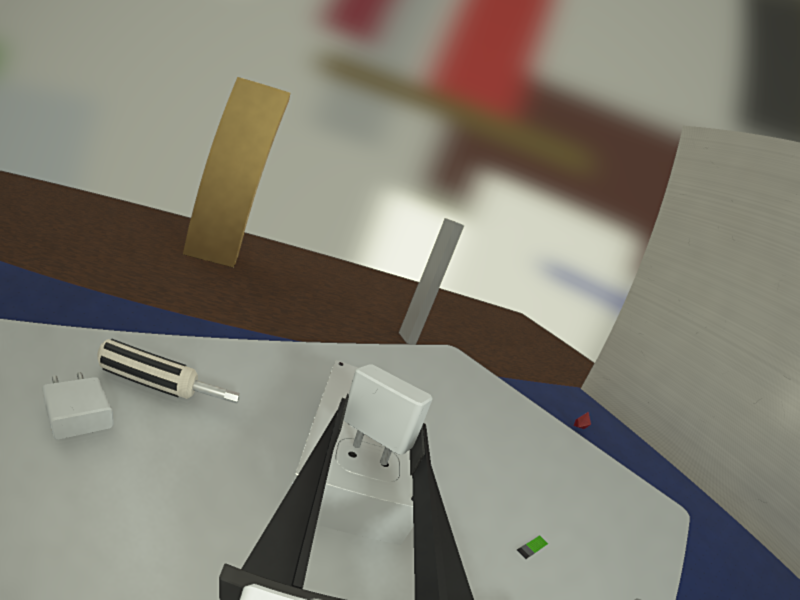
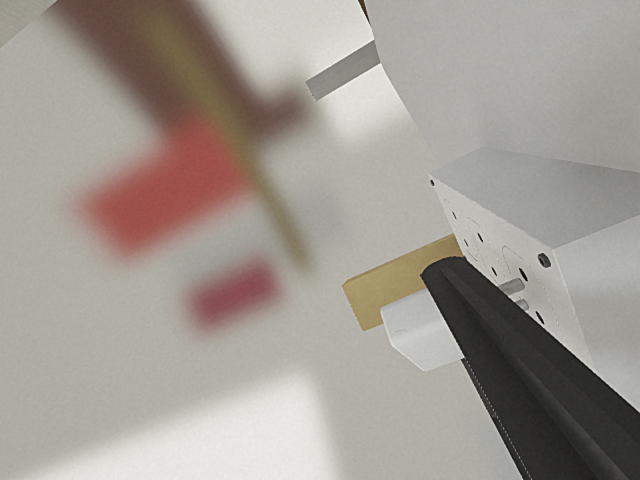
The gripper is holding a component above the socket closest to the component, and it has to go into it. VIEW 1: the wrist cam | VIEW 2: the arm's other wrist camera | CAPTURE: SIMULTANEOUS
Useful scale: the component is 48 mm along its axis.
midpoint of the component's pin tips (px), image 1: (369, 454)
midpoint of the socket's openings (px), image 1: (368, 459)
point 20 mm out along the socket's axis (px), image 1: (380, 433)
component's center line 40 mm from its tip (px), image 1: (389, 396)
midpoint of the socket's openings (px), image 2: (531, 296)
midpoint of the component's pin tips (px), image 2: (524, 293)
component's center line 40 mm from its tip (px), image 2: (421, 334)
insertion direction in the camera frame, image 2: [0.88, -0.42, -0.23]
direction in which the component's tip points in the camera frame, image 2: [0.84, -0.45, -0.29]
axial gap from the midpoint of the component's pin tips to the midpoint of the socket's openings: 1.0 mm
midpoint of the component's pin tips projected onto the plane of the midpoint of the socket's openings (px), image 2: (527, 292)
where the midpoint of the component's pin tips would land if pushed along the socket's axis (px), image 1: (368, 456)
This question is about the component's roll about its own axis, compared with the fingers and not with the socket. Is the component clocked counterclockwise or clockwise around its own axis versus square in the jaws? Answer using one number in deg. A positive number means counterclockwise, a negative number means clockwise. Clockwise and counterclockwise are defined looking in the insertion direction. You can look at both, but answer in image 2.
-31.8
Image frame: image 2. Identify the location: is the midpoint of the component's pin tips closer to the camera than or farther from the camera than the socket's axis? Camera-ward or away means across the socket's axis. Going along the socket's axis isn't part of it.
farther
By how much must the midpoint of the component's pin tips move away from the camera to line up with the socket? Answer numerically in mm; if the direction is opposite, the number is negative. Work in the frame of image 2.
-2.4
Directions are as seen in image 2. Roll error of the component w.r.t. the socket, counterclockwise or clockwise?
clockwise
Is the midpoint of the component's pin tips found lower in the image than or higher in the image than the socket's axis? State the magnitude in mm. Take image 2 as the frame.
higher, 1.7 mm
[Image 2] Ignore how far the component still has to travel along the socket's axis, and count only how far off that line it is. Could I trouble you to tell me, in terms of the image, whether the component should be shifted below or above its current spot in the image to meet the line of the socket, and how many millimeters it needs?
Below, 1.7 mm
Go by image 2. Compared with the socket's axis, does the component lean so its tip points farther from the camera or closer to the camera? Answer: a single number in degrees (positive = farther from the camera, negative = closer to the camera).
-4.6
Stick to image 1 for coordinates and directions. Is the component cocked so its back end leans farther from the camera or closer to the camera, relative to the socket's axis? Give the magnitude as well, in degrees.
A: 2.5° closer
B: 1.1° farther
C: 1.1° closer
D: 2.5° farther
D
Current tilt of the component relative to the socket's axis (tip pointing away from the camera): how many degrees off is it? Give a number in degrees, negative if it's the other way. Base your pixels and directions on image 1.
-2.5
